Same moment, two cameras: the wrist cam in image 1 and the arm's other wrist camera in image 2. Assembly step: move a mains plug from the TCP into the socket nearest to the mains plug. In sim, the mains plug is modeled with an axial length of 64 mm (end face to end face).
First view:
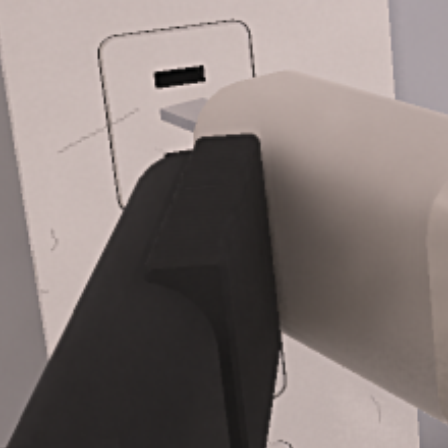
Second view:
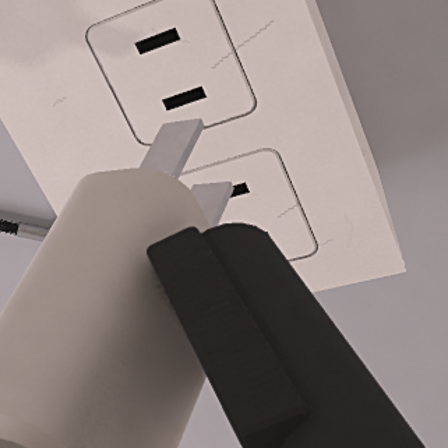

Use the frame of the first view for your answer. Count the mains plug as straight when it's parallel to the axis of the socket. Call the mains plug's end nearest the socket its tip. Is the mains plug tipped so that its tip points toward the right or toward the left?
Its tip points toward the left.

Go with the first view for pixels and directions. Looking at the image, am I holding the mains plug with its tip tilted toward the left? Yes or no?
Yes
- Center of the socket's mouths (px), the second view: (171, 70)

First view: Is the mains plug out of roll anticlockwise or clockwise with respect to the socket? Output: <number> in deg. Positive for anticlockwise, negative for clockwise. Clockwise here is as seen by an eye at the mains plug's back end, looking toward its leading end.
0
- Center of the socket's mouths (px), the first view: (184, 117)

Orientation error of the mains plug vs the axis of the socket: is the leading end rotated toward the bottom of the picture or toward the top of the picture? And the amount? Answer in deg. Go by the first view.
Down, 1°

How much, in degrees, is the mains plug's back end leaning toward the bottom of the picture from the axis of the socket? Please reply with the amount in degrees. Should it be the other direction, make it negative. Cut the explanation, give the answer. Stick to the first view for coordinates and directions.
-1
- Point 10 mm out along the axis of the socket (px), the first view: (196, 136)
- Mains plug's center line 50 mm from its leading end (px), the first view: (425, 254)
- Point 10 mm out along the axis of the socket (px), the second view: (170, 99)
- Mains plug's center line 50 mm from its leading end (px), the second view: (76, 404)
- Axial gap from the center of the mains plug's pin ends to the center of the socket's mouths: 25 mm
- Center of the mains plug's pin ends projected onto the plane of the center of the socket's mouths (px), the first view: (156, 105)
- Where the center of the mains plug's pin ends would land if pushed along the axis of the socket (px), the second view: (197, 74)
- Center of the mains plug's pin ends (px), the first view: (186, 154)

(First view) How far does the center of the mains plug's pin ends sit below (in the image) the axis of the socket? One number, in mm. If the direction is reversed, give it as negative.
-2
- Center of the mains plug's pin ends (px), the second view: (199, 154)

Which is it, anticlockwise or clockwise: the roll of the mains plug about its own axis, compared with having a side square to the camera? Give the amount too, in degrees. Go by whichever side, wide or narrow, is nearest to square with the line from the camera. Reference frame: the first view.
Anticlockwise, 35°

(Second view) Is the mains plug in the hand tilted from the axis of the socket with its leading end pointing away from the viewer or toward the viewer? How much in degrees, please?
Toward, 7°

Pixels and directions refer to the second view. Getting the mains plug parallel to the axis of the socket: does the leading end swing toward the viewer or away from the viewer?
Away
